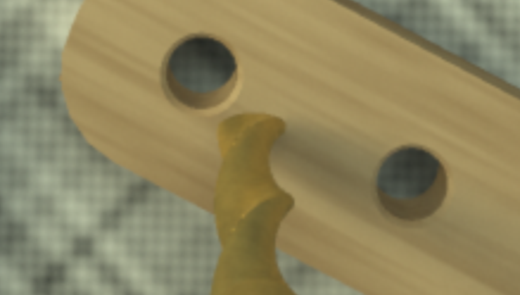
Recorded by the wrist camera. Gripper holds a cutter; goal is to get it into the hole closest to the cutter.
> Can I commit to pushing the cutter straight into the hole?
No. Shift the cutter 6.8 mm left and 6.0 mm towards the camera. Then push it straight in.
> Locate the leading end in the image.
[251, 128]
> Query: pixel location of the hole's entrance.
[201, 74]
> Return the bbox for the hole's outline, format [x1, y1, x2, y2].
[165, 38, 237, 111]
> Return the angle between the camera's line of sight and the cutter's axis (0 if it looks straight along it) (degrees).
20.3
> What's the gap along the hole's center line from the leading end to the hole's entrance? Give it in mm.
3.1 mm
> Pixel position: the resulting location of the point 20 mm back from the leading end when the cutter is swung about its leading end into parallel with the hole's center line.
[254, 188]
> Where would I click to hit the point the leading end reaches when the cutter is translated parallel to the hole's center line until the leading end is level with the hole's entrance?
[251, 120]
